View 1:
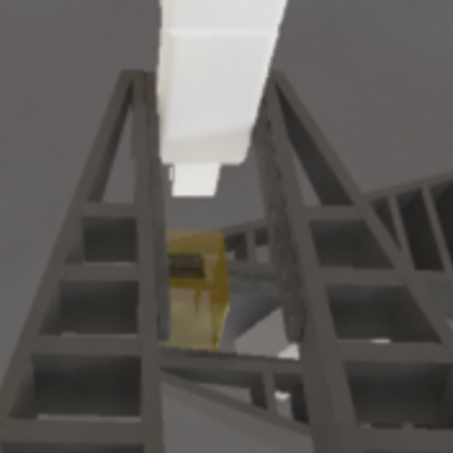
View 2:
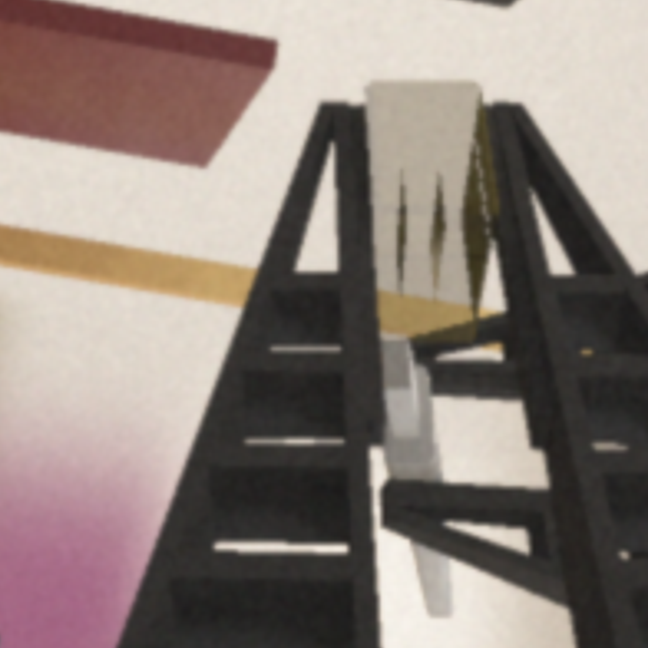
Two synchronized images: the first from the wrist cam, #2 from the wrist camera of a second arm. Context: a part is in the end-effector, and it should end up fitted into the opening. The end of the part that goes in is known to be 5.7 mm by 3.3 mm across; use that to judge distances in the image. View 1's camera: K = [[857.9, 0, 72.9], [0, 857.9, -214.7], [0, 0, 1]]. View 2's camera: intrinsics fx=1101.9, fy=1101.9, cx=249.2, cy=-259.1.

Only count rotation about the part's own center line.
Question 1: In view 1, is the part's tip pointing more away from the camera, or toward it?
Away

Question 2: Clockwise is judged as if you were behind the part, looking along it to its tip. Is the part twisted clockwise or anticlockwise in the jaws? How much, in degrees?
1 deg anticlockwise

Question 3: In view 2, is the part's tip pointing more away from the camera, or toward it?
Toward
